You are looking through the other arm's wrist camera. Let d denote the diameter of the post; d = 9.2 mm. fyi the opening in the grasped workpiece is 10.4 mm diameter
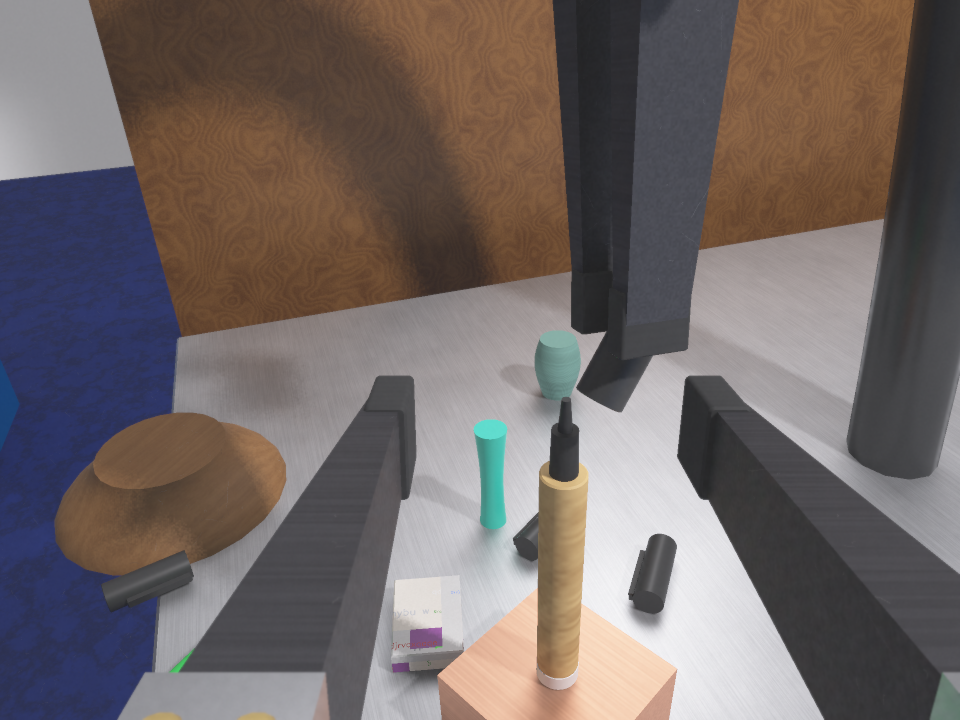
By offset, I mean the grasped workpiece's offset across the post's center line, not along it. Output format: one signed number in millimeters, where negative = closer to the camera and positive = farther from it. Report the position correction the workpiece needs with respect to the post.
6.0
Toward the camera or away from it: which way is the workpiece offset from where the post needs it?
Toward
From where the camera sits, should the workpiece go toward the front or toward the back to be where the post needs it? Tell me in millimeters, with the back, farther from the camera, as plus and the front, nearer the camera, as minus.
+6.0 mm
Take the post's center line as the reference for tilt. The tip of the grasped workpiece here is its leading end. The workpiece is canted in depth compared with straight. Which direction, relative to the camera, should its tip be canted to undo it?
Away from the camera
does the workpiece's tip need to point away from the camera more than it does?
yes
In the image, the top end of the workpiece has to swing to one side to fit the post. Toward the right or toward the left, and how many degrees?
Toward the left, 26°
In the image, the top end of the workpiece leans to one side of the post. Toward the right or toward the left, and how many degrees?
Toward the right, 26°
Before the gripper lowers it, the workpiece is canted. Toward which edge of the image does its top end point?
Right
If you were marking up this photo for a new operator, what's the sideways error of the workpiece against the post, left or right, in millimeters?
Right, 9.0 mm
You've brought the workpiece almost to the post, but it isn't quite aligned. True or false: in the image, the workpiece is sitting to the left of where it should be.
False
